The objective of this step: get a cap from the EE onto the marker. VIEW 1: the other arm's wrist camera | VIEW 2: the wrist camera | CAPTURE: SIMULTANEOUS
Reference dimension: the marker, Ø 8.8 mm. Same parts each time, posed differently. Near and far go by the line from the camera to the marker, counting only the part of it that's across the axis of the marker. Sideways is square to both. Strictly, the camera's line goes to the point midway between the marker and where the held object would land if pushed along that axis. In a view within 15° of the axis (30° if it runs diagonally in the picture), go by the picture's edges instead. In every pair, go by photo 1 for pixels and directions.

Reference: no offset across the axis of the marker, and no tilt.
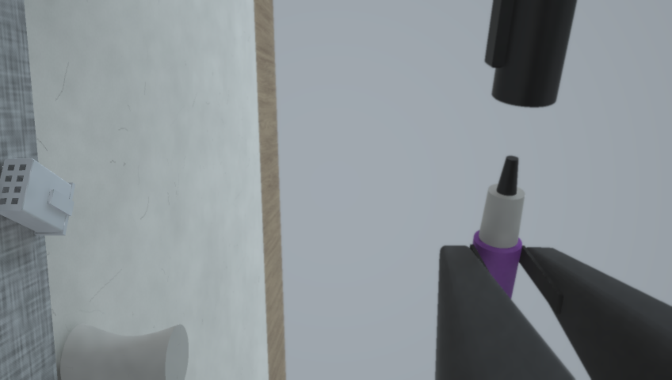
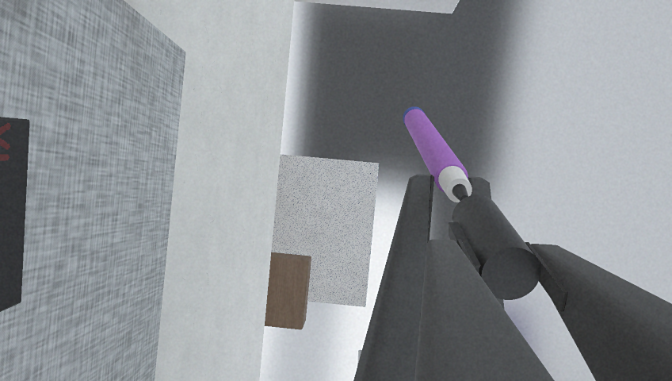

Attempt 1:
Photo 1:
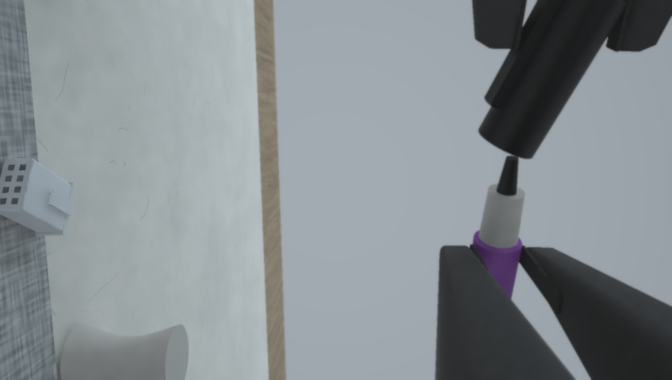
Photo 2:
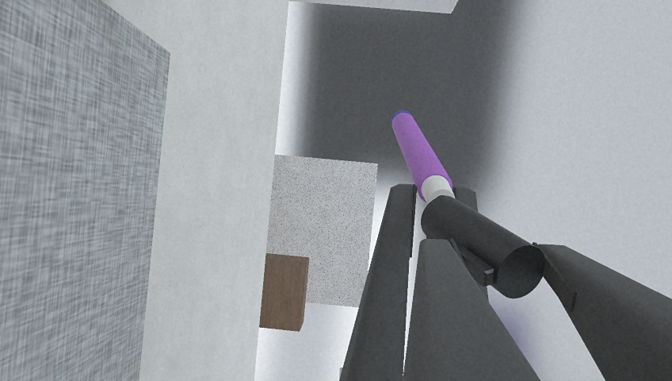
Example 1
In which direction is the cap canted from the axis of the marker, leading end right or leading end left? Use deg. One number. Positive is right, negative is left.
-20
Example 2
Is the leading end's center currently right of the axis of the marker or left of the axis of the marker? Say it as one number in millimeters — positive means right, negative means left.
-2
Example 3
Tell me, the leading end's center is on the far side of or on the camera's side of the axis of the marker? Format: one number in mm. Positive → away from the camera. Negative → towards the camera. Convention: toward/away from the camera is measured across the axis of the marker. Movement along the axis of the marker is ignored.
-1
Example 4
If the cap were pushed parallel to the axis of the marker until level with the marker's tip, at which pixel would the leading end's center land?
(502, 158)
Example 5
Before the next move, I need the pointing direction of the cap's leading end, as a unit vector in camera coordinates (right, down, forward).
[-0.38, 0.83, 0.41]
